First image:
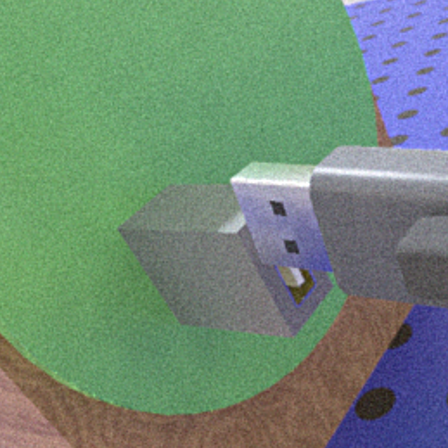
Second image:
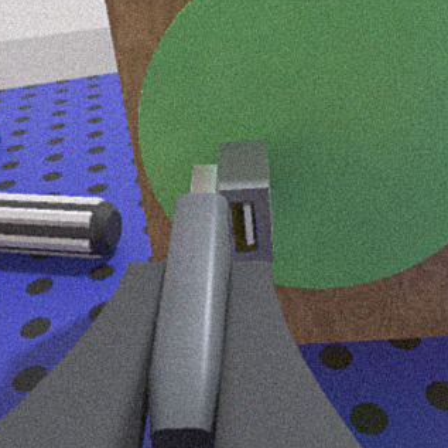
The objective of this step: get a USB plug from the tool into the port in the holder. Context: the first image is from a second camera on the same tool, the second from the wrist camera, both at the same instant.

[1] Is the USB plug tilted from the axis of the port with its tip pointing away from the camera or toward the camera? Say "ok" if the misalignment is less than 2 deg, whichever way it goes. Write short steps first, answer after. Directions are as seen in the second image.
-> If it were straight, the USB plug would be seen about 31° from end-on
It's seen about 35° from end-on
Its rear end leans 35 - 31 = 4° away from the camera, so its tip points toward the camera
Answer: Toward
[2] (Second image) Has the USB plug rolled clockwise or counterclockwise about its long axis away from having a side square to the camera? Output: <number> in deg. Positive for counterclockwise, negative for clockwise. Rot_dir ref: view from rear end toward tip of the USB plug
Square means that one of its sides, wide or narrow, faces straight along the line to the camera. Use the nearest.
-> 7
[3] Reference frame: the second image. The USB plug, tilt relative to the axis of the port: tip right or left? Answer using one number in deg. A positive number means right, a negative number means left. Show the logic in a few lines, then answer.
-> Tip at (207, 190)
50 mm back along its center line: (186, 440)
If it were straight, that would be at (172, 416)
The difference has a component of 15.1 px right
At about 8.76 px/mm, that's 15.1 / 8.76 = 1.7 mm
Its rear end leans asin(1.7 / 50) = 2° that way, so its tip points left
Answer: -2
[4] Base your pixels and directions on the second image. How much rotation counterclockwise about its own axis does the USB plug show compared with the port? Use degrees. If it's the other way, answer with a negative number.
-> -4
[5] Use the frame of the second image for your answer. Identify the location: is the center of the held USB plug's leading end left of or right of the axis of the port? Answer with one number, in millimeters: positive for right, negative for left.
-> -8.1
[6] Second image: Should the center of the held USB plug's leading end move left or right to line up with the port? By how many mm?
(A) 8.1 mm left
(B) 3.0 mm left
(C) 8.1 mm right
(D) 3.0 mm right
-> C
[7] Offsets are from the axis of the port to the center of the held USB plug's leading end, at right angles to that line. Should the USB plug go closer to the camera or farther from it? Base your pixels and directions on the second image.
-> Farther
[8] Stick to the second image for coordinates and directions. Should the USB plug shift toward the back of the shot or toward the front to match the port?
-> Toward the back
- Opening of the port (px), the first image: (289, 262)
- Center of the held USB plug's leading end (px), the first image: (256, 213)
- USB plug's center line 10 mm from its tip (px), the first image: (326, 220)
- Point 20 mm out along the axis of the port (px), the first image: (412, 269)
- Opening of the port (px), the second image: (244, 227)
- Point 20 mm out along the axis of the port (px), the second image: (242, 291)
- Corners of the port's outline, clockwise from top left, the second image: (230, 203), (254, 201), (258, 251), (235, 252)
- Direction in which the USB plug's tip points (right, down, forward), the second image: [-0.02, -0.51, 0.86]
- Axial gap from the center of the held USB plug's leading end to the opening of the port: 5.4 mm
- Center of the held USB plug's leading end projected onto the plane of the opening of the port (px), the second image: (209, 176)
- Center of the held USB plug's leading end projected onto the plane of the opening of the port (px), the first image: (223, 213)
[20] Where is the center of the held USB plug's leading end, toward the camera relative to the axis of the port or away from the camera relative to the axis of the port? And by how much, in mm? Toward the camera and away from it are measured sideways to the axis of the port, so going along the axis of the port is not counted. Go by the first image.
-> 12.7 mm toward
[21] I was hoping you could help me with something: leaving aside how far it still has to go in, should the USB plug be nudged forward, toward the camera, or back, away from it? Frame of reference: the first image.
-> back
